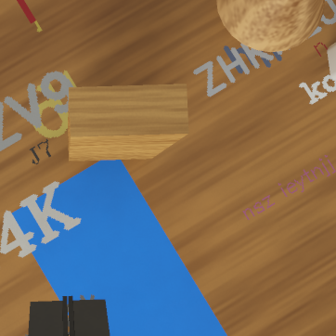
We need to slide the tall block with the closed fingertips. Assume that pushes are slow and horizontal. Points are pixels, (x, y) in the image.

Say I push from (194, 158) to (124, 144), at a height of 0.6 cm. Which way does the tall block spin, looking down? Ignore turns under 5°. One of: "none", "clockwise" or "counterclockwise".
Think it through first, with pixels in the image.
In the image, it goes mostly left.
The center of mass is at (117, 129). Projected to the push's height, it's at (110, 141).
The push's line passes through the center of mass.
Pushing left, through the center of mass, slides it with almost no turn.
Answer: none
